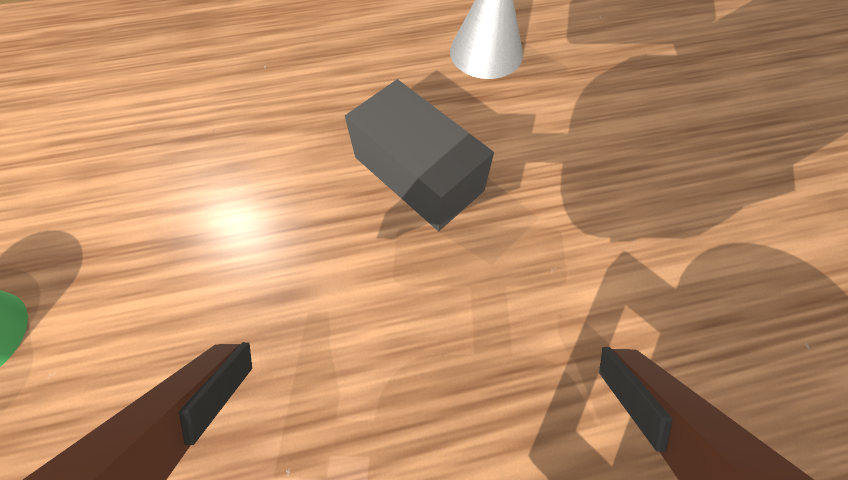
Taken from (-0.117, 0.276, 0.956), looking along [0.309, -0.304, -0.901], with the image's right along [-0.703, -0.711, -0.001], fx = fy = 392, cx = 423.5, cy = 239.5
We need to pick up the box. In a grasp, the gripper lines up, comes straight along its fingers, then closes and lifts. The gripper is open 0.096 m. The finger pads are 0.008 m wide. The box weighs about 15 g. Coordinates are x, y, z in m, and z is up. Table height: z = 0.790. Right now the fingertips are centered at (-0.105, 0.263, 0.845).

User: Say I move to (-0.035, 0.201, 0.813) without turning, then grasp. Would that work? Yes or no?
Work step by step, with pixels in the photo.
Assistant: Open fingertips: (309, 155) and (521, 157)
Their height above the table: 0.023 m
Way in: clear.
The fingers overlap it by 0.014 m from their tips.
Width at the pads: 0.050 m
Once gripped, the pads press on it about 10° from head-on.
Weight: about 15 g
Center of mass: (417, 155)
The pads can hold that.
Answer: Yes

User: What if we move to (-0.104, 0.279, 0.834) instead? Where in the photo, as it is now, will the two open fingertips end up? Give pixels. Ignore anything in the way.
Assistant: (218, 397) and (550, 402)

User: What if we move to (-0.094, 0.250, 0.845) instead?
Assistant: (267, 296) and (594, 300)

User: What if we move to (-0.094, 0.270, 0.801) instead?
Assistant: (266, 366) and (518, 369)

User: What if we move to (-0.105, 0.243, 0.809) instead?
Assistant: (335, 332) and (592, 335)

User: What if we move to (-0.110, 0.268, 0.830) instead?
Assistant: (267, 388) and (586, 393)

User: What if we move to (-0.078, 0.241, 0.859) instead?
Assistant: (245, 219) and (587, 223)
